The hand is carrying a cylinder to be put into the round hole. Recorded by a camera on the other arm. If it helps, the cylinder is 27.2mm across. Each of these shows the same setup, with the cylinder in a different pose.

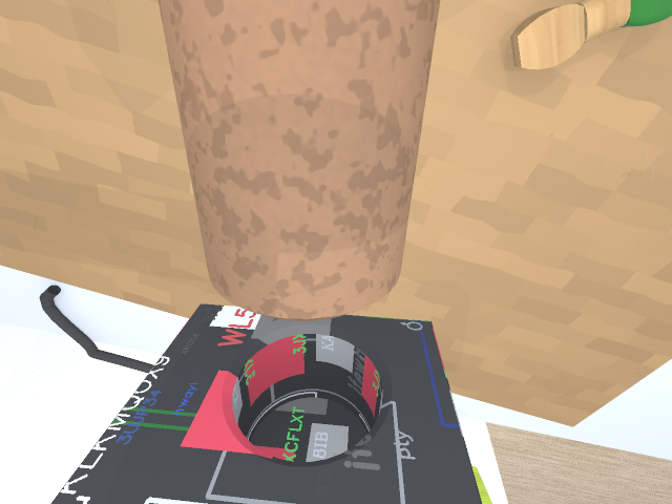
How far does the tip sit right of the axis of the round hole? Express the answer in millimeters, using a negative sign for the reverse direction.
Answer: 0.0
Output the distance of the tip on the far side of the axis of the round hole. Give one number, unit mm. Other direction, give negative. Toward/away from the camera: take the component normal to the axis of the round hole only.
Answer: 0.0
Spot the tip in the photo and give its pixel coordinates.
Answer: (307, 270)
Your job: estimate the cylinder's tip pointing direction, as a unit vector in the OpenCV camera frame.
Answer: [-0.03, 0.88, 0.47]

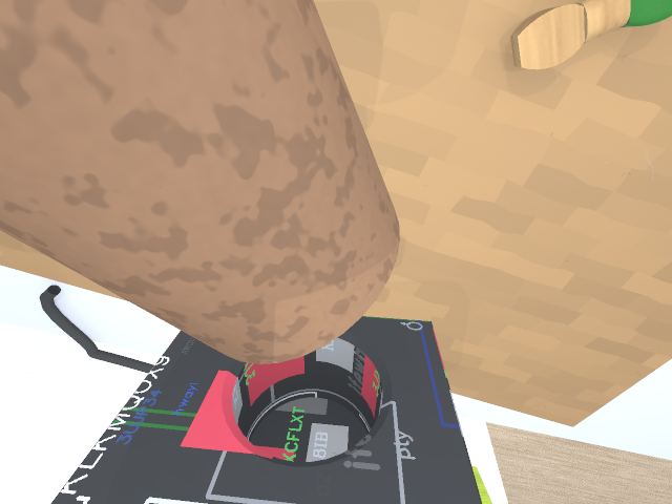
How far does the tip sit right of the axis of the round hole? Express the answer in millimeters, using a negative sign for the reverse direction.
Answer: -1.1
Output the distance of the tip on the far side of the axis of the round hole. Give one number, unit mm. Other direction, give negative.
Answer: -5.5
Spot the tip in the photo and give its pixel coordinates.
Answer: (299, 262)
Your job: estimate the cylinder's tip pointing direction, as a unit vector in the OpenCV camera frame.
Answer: [0.40, 0.58, 0.71]

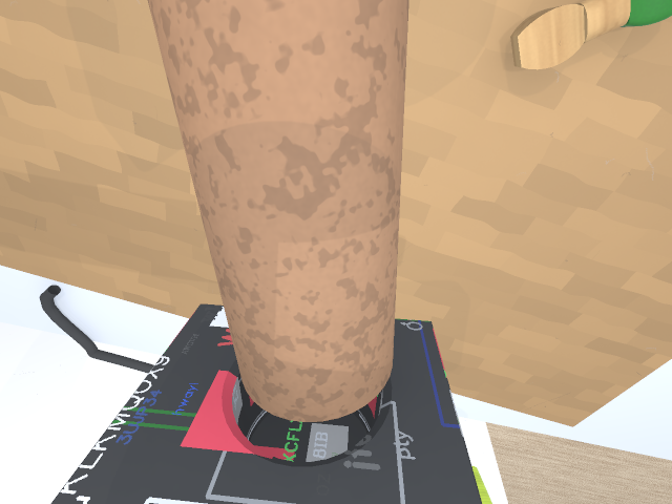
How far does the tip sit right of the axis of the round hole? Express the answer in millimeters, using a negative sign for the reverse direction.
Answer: +1.8
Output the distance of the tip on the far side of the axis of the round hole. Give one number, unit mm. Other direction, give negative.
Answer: +1.6
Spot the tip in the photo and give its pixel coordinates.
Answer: (318, 361)
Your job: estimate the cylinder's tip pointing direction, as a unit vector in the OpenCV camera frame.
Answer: [0.05, 0.89, 0.45]

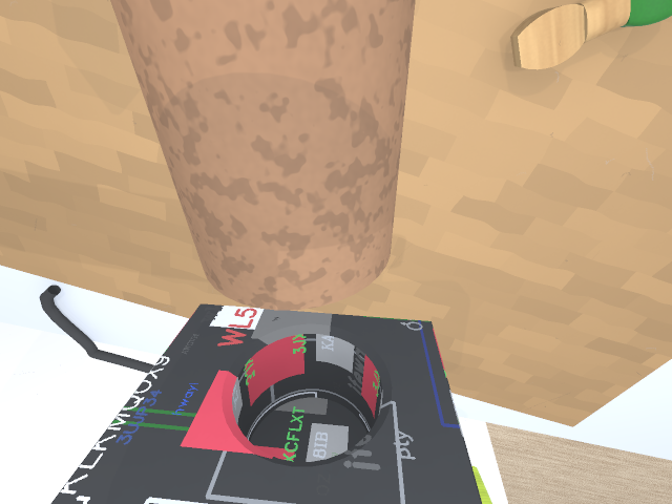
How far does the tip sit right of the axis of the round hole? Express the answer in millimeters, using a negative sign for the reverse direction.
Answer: -1.1
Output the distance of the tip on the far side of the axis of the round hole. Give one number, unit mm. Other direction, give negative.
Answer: +2.0
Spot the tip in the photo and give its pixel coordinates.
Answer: (299, 253)
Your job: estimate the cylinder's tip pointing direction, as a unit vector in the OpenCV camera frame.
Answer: [0.02, 0.81, 0.59]

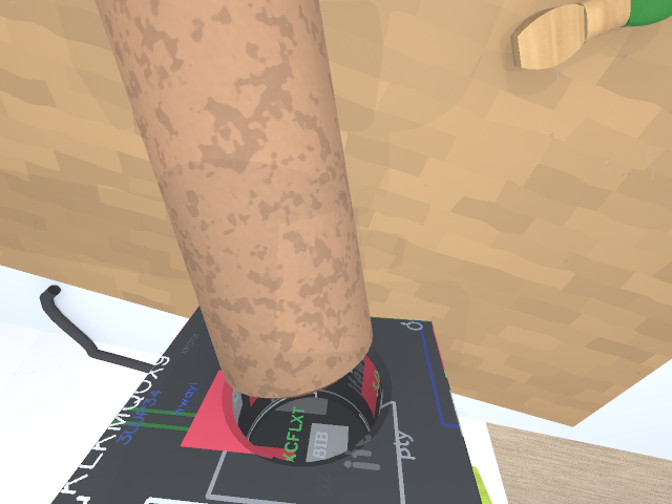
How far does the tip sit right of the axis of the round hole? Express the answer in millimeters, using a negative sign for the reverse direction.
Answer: -1.3
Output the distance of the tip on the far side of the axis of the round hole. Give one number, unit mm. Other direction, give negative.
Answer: +2.5
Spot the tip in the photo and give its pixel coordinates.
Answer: (300, 351)
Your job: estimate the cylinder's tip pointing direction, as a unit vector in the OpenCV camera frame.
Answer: [0.17, 0.94, 0.30]

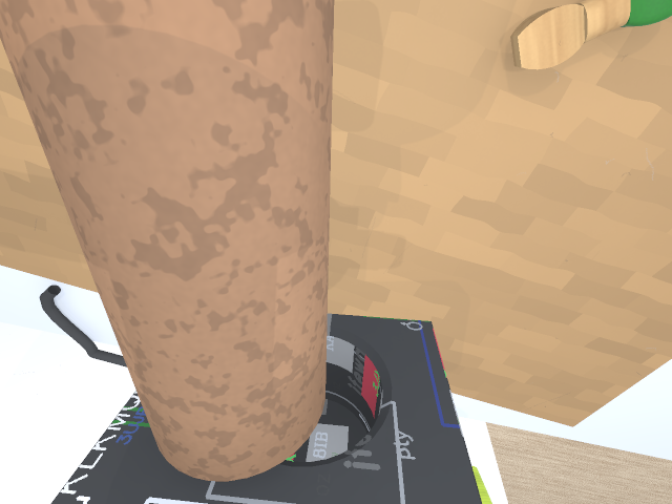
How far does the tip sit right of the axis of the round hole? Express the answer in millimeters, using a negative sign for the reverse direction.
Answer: -11.1
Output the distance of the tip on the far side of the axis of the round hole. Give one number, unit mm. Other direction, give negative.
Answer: -2.3
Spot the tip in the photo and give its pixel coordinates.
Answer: (245, 400)
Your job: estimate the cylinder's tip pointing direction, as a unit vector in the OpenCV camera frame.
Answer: [-0.03, 0.88, 0.47]

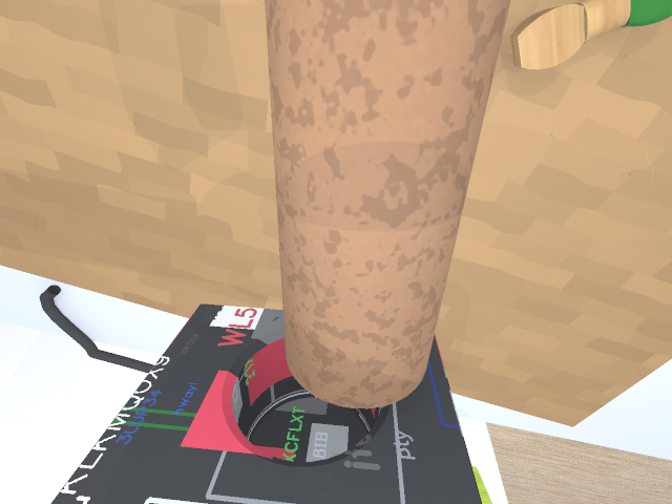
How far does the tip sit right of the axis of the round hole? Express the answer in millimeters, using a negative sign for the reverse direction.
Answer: +8.7
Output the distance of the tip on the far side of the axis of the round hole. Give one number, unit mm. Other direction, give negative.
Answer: +5.6
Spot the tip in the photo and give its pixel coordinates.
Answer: (355, 353)
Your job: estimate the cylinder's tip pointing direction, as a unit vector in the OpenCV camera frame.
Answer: [-0.03, 0.88, 0.47]

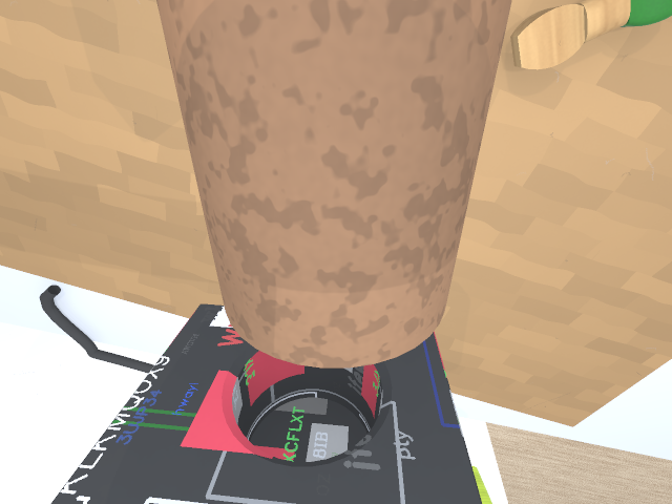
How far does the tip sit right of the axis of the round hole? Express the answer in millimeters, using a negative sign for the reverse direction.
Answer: +3.9
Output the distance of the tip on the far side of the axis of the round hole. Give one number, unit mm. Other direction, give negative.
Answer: -6.8
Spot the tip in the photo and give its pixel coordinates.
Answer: (335, 294)
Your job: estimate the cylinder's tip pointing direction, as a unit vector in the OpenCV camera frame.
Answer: [0.00, 0.87, 0.49]
